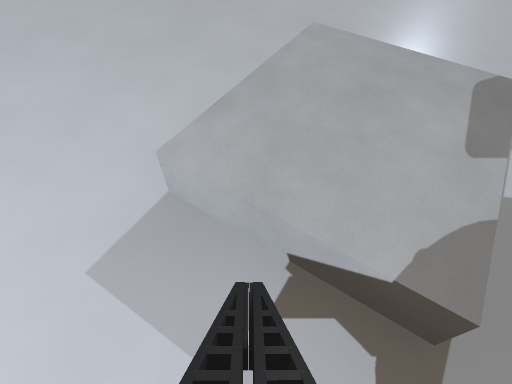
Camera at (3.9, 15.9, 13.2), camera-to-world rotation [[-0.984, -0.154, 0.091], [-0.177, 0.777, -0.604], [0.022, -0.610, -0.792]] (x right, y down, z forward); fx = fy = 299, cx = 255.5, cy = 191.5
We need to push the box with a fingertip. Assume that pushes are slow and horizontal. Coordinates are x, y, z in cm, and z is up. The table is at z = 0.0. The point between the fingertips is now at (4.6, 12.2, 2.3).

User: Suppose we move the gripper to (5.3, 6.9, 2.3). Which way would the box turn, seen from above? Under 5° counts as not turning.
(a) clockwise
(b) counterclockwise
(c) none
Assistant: a

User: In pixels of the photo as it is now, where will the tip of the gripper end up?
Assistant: (255, 179)

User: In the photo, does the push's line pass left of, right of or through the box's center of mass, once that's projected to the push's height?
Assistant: Left of it
